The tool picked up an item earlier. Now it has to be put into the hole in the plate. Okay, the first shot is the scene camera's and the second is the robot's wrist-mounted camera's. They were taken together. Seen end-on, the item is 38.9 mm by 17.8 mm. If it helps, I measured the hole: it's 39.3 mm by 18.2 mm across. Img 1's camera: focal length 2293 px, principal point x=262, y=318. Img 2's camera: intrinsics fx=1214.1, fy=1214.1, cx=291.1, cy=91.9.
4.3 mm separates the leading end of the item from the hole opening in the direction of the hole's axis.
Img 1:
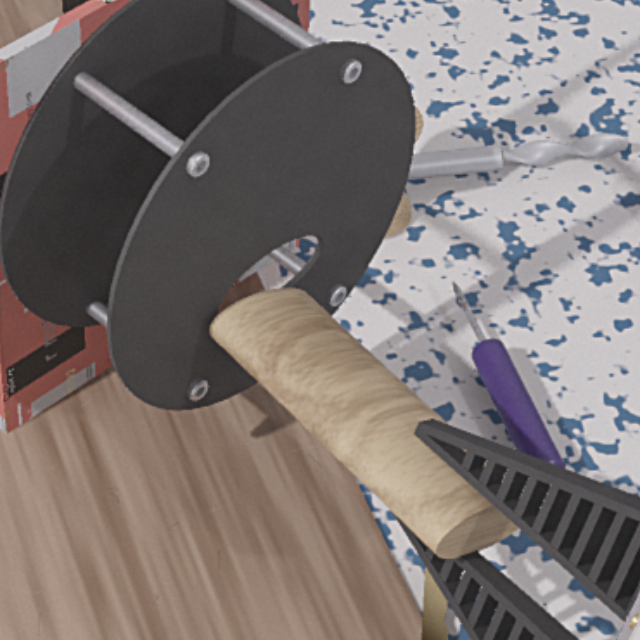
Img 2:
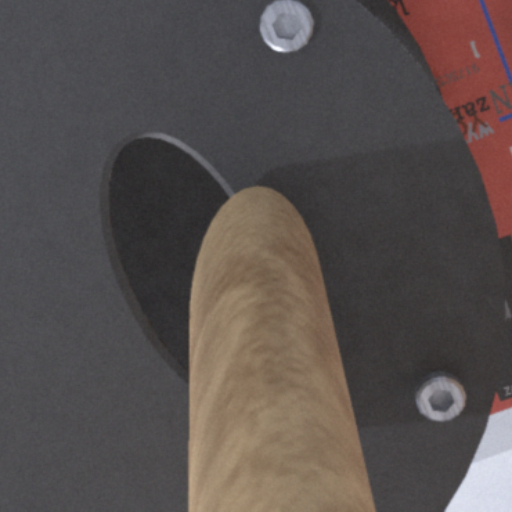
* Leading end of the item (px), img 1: x=260, y=314
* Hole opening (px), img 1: x=271, y=277
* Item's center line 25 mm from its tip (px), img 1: x=317, y=369
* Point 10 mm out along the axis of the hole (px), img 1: x=296, y=296
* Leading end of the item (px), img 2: x=258, y=324
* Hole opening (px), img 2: x=193, y=272
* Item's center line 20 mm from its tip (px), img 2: x=266, y=408
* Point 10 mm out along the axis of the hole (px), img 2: x=187, y=303
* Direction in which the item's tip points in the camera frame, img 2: [-0.08, -0.30, 0.95]
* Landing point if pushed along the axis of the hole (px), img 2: x=258, y=310
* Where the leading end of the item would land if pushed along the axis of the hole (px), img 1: x=249, y=306

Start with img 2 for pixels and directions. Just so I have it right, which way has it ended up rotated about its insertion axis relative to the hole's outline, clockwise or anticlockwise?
Clockwise

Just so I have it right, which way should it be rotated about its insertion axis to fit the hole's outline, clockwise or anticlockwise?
Anticlockwise

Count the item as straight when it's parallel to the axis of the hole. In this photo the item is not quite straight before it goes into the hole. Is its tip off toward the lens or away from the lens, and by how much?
Toward the lens, 2.8°

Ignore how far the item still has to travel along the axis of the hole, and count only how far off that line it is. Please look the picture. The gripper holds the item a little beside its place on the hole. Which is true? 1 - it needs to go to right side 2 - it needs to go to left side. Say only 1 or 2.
2

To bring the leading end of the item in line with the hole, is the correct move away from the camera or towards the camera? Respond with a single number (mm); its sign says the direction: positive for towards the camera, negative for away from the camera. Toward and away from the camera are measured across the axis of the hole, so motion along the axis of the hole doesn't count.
4.3

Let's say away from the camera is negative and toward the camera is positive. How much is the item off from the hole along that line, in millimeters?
-4.3 mm

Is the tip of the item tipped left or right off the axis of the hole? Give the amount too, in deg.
4.9° left
